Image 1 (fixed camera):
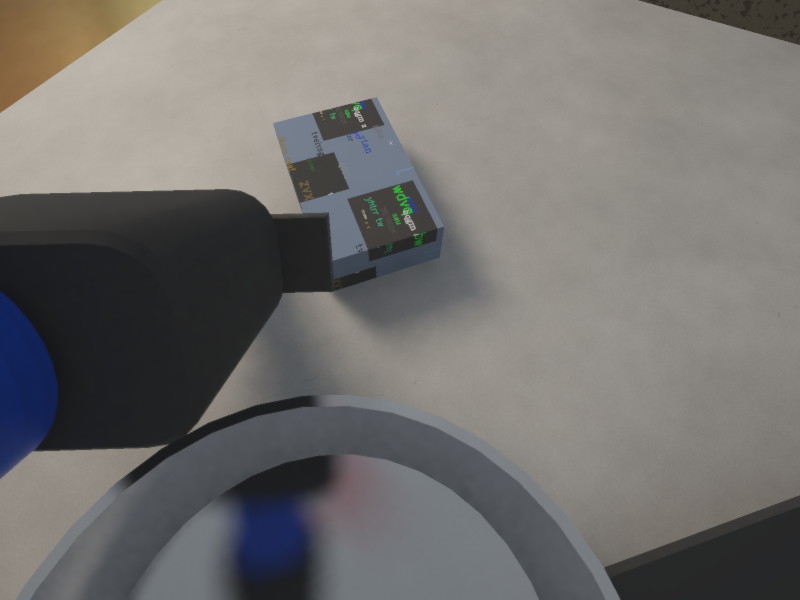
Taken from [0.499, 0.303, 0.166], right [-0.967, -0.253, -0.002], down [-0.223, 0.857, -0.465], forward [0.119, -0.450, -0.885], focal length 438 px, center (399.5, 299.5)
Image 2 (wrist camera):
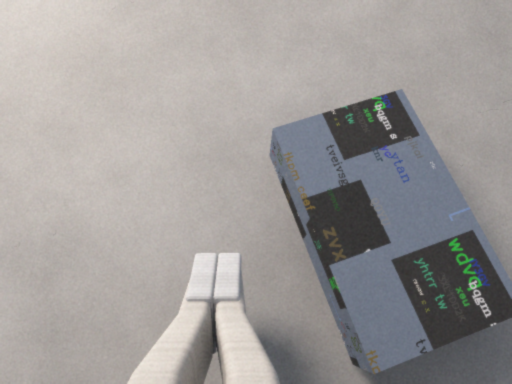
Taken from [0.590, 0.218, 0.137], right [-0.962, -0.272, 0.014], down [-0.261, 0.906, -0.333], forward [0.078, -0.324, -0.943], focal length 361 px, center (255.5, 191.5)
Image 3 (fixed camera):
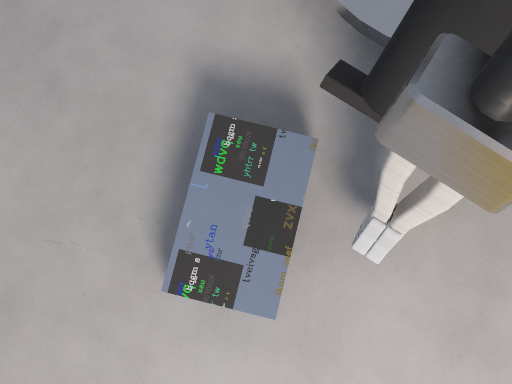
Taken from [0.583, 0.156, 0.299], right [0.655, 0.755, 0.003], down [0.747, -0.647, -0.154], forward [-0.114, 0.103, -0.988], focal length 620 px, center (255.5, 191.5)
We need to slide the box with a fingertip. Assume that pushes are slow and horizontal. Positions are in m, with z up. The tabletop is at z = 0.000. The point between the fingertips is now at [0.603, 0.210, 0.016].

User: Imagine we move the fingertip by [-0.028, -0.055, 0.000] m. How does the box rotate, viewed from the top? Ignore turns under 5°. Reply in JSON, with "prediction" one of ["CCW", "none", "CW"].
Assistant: {"prediction": "CW"}
